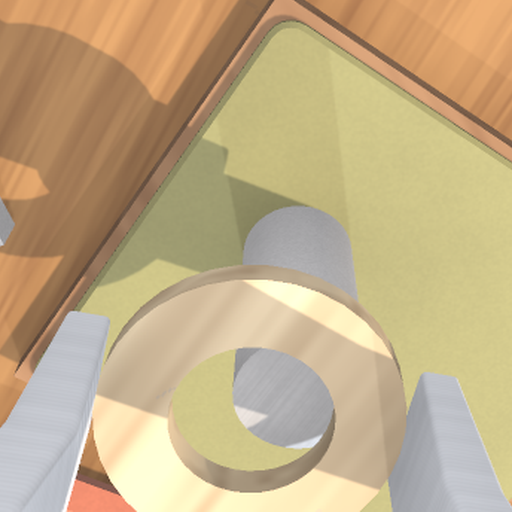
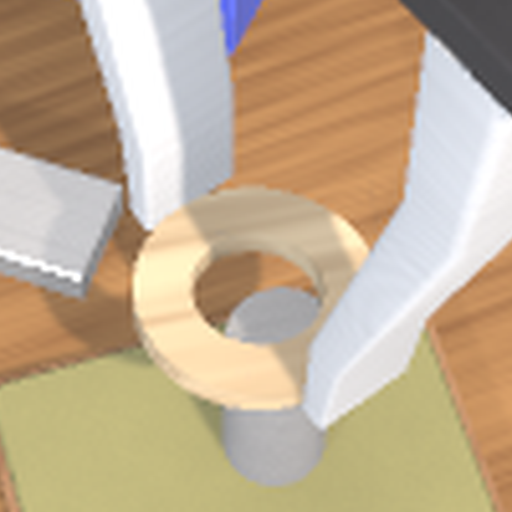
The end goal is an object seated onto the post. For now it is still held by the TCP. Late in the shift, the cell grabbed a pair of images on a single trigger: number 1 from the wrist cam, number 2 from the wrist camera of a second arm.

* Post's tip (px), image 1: (301, 394)
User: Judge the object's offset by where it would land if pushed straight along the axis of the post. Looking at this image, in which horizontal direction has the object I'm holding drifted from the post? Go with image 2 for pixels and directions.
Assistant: To the left.
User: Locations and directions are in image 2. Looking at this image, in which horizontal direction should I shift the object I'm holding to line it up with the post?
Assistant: To the right.
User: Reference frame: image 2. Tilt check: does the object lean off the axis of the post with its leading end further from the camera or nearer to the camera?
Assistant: Nearer
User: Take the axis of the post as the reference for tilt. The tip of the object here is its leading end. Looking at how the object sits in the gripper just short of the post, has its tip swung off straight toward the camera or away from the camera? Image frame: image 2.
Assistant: Its tip has swung 6° toward the camera.
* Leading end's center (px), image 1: (253, 401)
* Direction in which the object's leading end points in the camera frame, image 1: [-0.09, -0.30, 0.95]
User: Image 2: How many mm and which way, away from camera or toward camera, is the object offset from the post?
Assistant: 4 mm away from the camera.
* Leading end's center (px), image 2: (255, 305)
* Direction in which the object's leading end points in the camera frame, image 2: [-0.04, 0.42, 0.91]
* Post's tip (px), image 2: (282, 338)
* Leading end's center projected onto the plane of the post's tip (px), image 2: (254, 312)
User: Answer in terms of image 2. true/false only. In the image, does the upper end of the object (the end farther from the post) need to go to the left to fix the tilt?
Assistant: true
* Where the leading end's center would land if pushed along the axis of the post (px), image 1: (254, 390)
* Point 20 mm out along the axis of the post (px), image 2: (287, 272)
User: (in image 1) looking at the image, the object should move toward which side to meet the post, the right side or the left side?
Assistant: the right side
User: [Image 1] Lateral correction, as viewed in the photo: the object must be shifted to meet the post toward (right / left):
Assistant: Right
